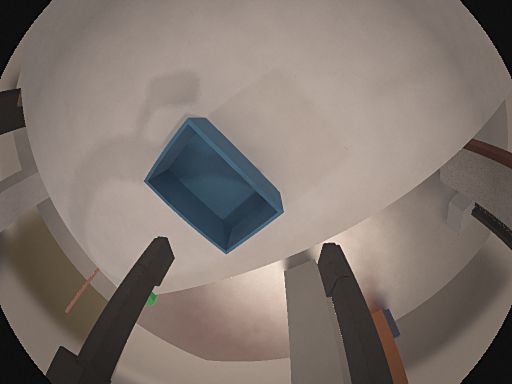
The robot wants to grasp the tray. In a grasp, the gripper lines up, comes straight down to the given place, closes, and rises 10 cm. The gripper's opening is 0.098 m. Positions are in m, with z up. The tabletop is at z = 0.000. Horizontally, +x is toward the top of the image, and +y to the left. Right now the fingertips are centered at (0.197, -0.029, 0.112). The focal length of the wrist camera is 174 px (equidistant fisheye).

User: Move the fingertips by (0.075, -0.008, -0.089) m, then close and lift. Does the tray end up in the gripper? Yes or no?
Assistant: No
